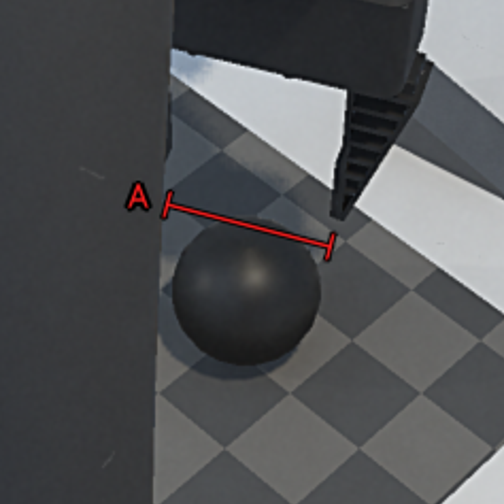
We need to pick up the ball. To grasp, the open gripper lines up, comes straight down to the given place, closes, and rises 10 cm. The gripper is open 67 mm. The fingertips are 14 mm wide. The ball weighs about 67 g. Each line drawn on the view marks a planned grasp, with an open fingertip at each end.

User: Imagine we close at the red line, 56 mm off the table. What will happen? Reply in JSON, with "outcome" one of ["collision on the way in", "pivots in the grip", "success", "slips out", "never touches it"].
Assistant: {"outcome": "slips out"}
